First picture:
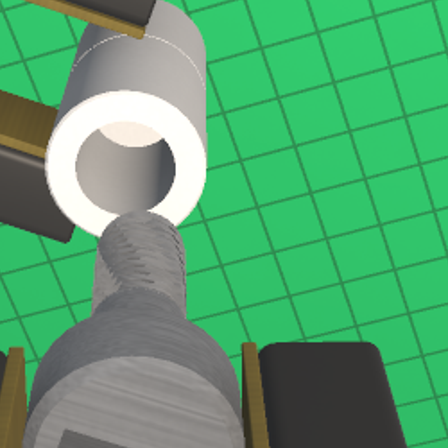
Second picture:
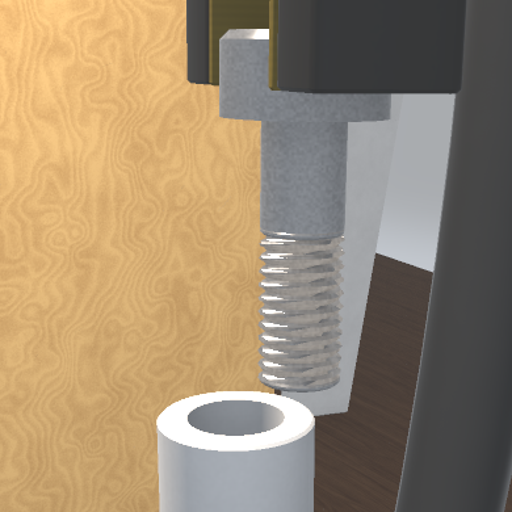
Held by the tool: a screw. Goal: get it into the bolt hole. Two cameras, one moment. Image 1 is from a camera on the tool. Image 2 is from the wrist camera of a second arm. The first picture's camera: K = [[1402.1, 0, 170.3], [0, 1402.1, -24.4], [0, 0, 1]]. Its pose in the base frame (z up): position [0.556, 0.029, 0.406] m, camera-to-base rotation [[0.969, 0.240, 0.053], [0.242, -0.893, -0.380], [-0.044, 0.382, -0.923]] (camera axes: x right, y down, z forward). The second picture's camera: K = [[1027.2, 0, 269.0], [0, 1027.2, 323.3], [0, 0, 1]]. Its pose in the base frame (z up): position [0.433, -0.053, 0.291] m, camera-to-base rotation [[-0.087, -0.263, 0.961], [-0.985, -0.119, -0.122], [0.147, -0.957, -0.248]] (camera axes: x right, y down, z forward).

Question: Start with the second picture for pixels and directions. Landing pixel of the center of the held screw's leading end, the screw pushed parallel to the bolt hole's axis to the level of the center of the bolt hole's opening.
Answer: (299, 403)

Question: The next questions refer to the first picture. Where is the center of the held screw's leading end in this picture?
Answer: (141, 249)

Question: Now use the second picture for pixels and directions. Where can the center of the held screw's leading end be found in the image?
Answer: (299, 380)

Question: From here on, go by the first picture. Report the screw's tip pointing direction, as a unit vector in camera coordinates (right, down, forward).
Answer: [0.00, -0.26, 0.96]

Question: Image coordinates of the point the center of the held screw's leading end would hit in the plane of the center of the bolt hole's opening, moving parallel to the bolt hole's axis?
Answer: (142, 238)

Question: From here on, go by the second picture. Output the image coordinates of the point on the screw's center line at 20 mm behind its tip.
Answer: (302, 241)

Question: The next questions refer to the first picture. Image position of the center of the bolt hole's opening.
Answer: (125, 168)

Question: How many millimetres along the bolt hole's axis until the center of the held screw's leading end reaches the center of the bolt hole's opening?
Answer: 3.4 mm

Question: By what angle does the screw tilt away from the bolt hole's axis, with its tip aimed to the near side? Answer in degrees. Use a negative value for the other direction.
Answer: 1

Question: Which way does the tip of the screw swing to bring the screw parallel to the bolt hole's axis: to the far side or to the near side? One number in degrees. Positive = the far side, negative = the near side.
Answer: 1

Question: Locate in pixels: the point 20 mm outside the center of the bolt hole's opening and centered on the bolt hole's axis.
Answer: (116, 230)

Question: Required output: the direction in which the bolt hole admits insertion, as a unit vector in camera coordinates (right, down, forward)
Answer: [0.02, -0.24, 0.97]

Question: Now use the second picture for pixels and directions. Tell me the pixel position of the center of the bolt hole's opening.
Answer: (235, 417)

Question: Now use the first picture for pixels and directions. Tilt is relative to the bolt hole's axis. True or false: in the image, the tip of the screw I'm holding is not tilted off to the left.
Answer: False

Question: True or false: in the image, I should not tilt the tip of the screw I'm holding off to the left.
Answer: True

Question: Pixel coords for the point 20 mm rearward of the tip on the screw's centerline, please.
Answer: (138, 324)

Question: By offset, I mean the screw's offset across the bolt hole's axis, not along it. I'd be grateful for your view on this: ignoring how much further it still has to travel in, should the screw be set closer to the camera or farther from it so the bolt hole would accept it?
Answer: closer

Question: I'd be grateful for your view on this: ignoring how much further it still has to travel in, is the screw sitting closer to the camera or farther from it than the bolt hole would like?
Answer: farther
